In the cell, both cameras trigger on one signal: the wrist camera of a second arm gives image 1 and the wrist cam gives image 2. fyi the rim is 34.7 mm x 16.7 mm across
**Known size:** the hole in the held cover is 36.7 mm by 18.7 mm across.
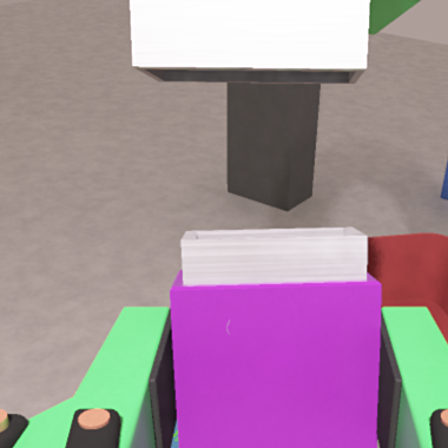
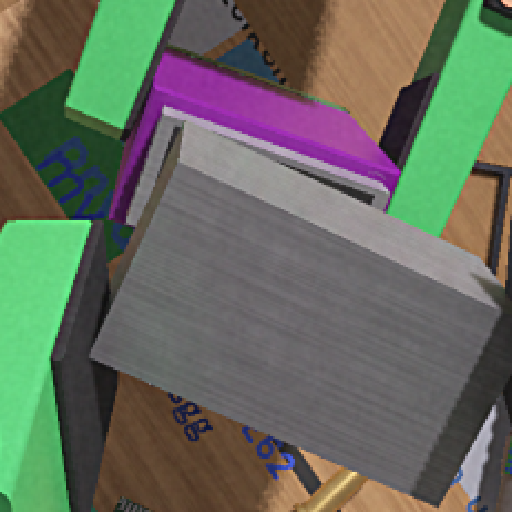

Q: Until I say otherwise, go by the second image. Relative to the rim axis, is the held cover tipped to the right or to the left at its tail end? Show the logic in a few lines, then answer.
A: Leading end at (295, 268)
30 mm back along its center line: (313, 341)
If it were straight, that would be at (321, 344)
The difference has a component of 8.2 px to the left
At about 9.84 px/mm, that's 8.2 / 9.84 = 0.8 mm
Its tail end leans asin(0.8 / 30) = 2° that way, so its leading end points to the right
So: Left

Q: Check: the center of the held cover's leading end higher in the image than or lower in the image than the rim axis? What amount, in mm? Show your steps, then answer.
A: Leading end at (295, 268), rim at (258, 208)
Gap along the axis ≈ 28.9 mm
Pushed straight on, it lands at (278, 216)
Its miss has a component of 8.6 px toward the bottom of the picture
Scale that way ≈ 6.79 px/mm
Offset = 8.6 / 6.79 = 1.3 mm
So: Lower, 1.3 mm

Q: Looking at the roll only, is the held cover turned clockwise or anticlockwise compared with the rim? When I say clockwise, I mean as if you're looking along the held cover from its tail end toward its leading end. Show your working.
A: Across its leading end, its midline runs from (147, 200) to (438, 333)
Matched to the rim, that would run from (141, 215) to (444, 319)
So it's rolled about 6° clockwise
So: Clockwise

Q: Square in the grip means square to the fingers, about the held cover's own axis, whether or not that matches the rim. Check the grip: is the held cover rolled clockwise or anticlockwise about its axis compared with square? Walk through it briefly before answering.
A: Across its leading end, its midline runs from (147, 200) to (438, 333)
Square in the fingers, that would run from (133, 273) to (456, 263)
So it's rolled about 27° clockwise
So: Clockwise

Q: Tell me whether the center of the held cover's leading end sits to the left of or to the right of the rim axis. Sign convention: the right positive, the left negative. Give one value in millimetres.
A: 2.8

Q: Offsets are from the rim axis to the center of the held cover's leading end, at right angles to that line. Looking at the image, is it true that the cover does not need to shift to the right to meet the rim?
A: Yes
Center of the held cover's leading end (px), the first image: (253, 76)
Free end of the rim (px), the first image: (272, 233)
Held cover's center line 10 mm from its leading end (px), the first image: (253, 17)
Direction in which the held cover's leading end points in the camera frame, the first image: [-0.01, 0.96, 0.27]
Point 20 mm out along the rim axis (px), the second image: (268, 241)
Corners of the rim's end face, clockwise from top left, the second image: (163, 113), (390, 193), (349, 298), (125, 223)
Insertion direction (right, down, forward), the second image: [-0.08, -0.27, 0.96]
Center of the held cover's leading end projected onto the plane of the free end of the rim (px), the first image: (256, 233)
